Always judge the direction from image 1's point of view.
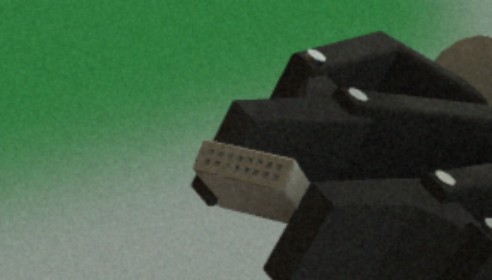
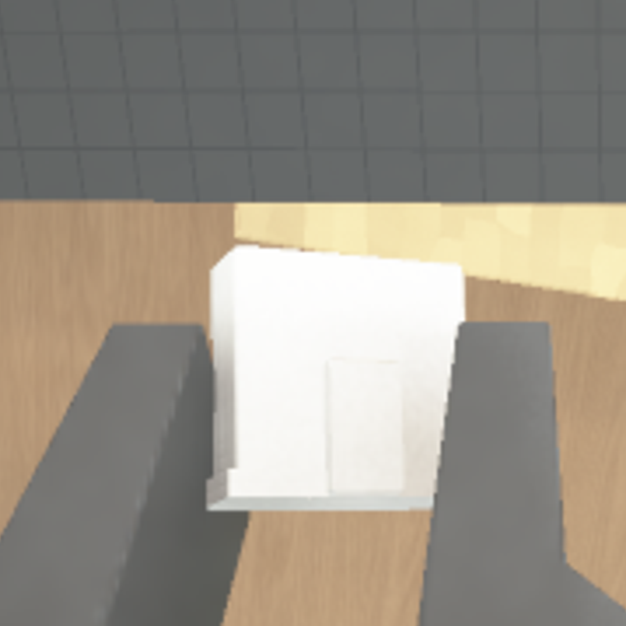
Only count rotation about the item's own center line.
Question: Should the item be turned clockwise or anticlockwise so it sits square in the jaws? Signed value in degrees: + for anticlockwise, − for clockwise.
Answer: -32
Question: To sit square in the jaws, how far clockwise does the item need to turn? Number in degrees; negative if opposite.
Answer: 32
